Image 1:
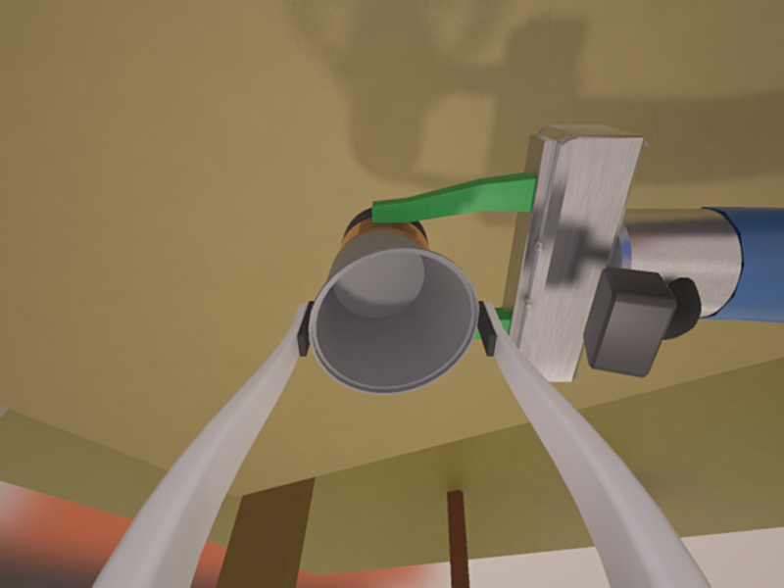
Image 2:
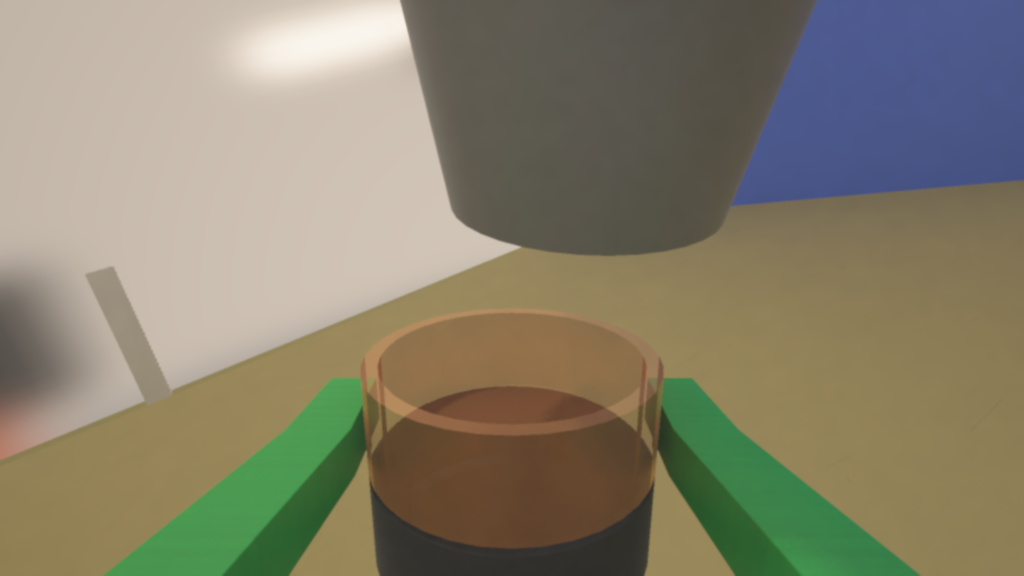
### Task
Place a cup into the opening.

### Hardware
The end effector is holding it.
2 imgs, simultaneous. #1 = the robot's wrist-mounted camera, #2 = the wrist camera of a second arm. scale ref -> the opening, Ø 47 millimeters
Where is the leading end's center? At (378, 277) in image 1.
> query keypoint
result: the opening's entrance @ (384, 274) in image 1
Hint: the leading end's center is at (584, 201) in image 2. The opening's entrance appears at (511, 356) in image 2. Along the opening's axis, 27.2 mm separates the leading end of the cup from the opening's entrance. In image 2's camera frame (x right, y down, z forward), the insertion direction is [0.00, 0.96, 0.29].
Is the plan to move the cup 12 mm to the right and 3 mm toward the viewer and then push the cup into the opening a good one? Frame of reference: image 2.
Not yet. That move goes the wrong way. Tilt the cup's back end 10.4° away from the viewer, pivoting on its leading end. Shift the cup 12 mm to the left and 3 mm toward the viewer. Then slide it straight in.
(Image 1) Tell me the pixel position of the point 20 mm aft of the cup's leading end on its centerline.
(386, 298)
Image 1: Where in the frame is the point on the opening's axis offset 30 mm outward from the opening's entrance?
(383, 302)
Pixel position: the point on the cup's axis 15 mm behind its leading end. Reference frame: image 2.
(591, 109)
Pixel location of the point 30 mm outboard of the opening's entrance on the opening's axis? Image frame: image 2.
(511, 186)
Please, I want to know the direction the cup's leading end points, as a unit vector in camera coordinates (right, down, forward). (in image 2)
[-0.01, 0.89, 0.46]
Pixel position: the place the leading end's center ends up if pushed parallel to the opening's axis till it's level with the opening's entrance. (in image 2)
(578, 351)
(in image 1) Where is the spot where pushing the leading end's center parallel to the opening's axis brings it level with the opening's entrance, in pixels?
(380, 253)
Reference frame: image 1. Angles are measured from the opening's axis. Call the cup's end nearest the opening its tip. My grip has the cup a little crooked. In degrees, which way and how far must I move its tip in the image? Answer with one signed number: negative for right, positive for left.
-10.5°
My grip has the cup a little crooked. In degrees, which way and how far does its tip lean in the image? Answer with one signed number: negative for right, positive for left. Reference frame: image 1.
10.5°
